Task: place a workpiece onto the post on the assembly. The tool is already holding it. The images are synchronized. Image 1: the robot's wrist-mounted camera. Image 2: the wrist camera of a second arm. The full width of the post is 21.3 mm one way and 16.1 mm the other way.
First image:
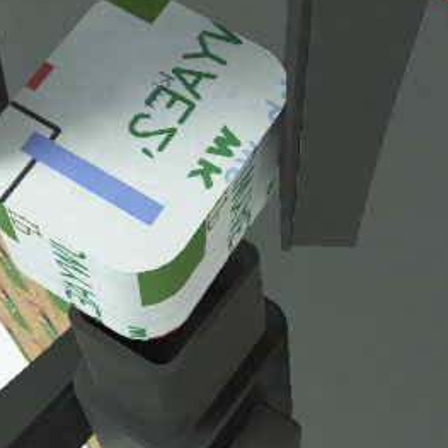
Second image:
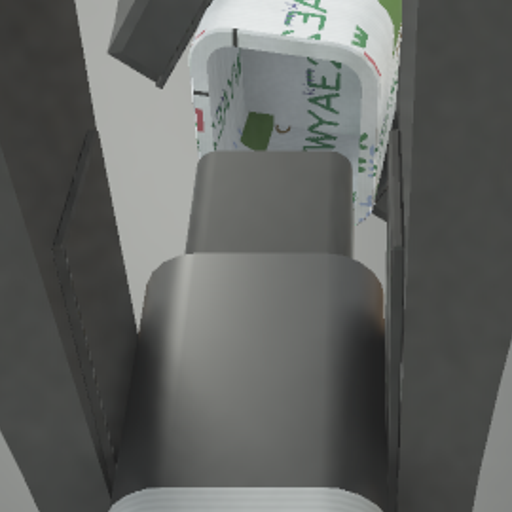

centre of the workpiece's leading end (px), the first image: [144, 207]
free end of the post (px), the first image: [164, 284]
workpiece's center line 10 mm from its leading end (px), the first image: [139, 163]
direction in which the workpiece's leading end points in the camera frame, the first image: [-0.01, 0.44, 0.90]
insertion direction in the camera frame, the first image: [0.08, 0.57, 0.82]
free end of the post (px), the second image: [279, 233]
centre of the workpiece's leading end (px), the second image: [285, 137]
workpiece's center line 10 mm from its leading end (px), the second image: [301, 83]
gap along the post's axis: 1.68 cm
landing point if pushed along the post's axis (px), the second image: [279, 232]
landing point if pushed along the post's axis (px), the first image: [163, 284]
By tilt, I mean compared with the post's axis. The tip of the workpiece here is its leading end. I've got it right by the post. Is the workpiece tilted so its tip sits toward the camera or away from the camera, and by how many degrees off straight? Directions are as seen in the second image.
Tip away from the camera, 5°
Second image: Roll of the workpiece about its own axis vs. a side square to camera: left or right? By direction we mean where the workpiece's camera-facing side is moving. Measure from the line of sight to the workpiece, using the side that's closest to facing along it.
left
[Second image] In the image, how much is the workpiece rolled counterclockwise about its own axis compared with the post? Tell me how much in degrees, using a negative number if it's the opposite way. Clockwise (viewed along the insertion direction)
3
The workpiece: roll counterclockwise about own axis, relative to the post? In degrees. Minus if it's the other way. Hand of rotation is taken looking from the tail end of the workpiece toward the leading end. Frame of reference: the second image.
3
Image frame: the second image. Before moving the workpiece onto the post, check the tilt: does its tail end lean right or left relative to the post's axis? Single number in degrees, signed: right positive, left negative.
9
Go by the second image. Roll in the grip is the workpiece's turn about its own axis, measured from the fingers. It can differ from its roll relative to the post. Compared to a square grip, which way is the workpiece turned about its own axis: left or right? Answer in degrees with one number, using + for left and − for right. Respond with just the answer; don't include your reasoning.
31
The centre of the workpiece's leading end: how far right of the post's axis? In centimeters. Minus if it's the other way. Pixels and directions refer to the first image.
-0.01
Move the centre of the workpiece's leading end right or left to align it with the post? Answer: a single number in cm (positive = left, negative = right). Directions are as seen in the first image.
-0.01
